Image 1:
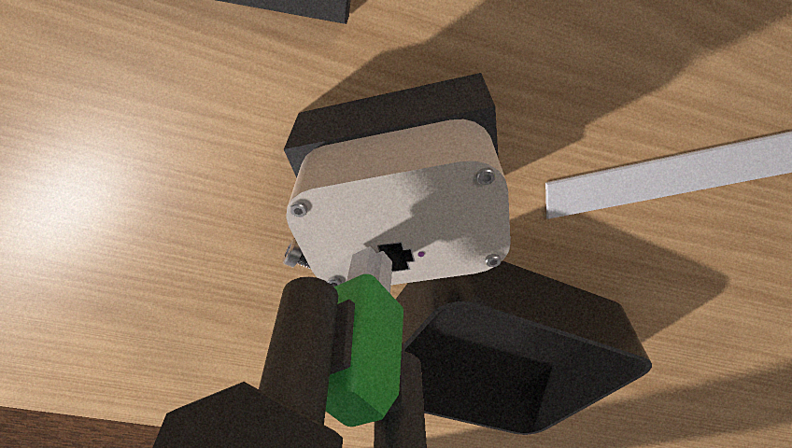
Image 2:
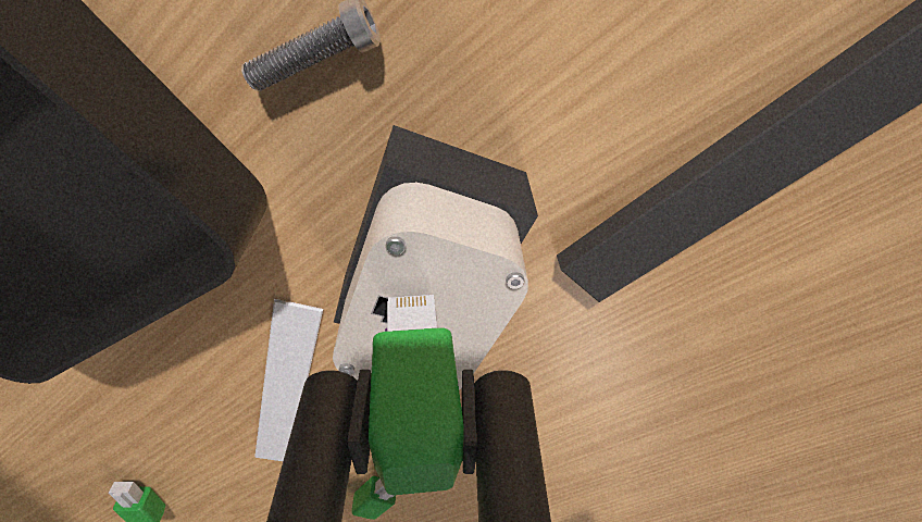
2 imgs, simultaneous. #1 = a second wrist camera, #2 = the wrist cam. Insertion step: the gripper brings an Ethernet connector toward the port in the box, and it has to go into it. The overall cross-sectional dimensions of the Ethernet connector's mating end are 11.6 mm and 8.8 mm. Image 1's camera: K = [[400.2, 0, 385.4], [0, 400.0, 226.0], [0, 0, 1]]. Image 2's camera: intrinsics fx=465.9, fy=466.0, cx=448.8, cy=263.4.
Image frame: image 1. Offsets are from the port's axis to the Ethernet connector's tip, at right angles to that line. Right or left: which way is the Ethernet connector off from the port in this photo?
It's off to the left.
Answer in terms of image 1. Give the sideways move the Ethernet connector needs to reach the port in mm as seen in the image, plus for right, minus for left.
+6.5 mm
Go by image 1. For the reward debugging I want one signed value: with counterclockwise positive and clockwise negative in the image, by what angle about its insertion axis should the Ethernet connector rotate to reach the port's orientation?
-21°
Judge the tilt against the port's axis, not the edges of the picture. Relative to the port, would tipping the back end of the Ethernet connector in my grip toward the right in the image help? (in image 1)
Yes
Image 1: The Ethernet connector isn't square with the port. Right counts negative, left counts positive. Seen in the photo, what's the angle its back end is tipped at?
3°
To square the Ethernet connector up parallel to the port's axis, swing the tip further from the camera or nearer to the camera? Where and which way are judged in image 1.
nearer
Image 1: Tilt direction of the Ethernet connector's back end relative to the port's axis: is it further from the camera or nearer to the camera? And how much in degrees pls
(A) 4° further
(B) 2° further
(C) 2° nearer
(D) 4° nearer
D
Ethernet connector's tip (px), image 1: x=372, y=262
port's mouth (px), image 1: x=394, y=257
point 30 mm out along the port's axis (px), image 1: x=393, y=343
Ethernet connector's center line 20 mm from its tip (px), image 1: x=364, y=314
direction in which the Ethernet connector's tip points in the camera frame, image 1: [0.08, -0.61, 0.79]
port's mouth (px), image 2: x=397, y=310
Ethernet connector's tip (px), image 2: x=411, y=304
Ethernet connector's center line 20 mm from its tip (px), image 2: x=414, y=366
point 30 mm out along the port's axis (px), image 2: x=386, y=407
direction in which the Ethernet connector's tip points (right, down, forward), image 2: [-0.09, -0.63, 0.77]
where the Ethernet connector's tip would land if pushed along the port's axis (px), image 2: x=412, y=297
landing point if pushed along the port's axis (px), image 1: x=373, y=255
